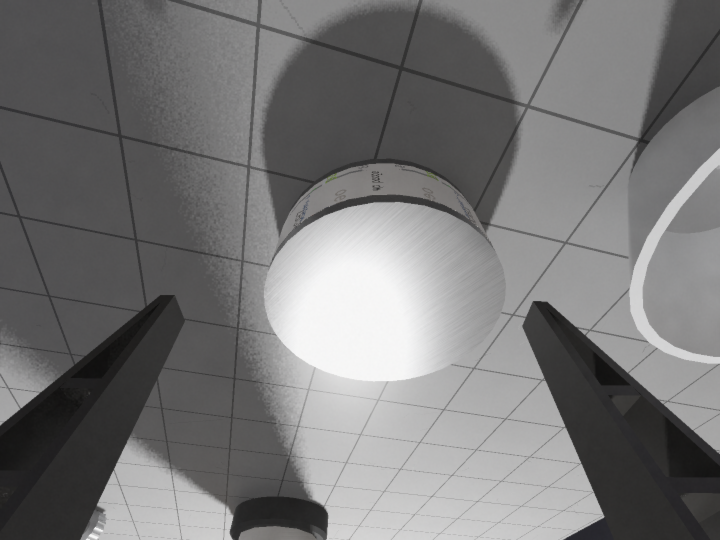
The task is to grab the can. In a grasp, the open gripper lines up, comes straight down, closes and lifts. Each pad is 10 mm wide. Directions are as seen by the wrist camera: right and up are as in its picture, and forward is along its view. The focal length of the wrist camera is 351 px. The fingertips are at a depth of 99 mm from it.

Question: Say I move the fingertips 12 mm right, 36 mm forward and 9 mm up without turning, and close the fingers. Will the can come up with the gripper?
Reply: Yes.

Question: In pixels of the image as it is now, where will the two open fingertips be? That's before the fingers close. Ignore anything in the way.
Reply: [260, 275] and [514, 279]

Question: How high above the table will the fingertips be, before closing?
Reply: 21 mm

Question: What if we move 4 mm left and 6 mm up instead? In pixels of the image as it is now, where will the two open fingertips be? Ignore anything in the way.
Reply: [164, 288] and [512, 294]

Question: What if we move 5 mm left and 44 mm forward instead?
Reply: [223, 296] and [463, 300]

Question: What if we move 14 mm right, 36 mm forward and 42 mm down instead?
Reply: [265, 408] and [519, 411]

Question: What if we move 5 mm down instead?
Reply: [180, 325] and [527, 330]
